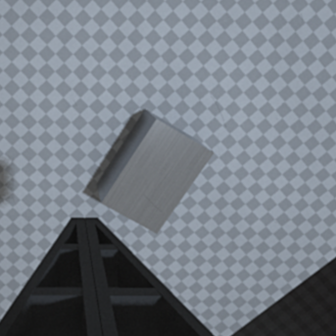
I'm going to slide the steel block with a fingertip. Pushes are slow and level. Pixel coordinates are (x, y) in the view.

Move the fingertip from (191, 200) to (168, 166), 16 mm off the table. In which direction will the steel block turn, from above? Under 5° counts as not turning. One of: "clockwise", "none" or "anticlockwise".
anticlockwise
